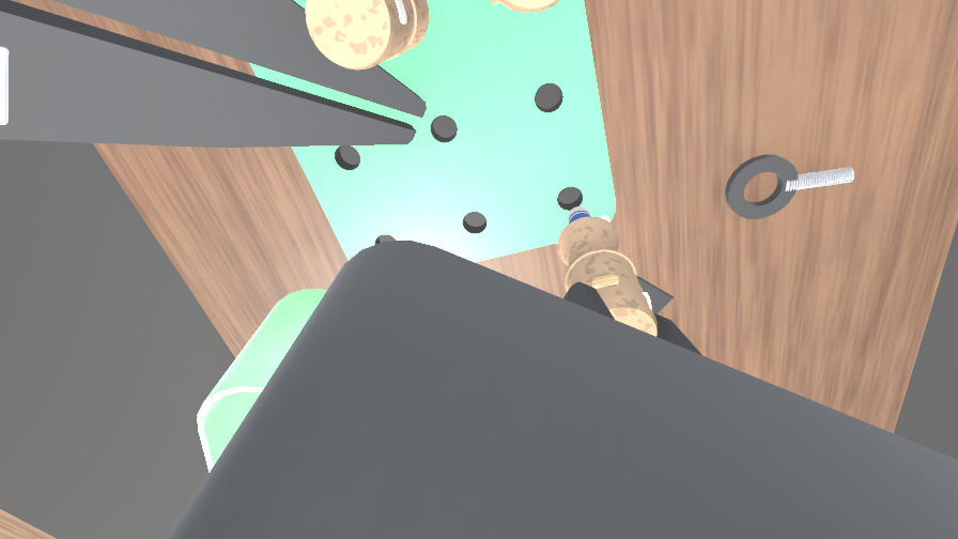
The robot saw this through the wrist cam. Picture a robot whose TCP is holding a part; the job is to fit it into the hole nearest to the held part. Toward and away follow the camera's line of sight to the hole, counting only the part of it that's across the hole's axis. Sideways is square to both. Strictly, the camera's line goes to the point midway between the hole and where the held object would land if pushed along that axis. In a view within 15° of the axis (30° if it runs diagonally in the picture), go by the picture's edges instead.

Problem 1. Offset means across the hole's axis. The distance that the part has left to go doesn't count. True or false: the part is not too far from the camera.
False
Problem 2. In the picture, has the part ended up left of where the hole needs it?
No
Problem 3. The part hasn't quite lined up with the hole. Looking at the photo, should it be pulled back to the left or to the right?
It should be pulled back to the left.
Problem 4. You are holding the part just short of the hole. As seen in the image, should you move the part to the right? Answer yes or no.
No
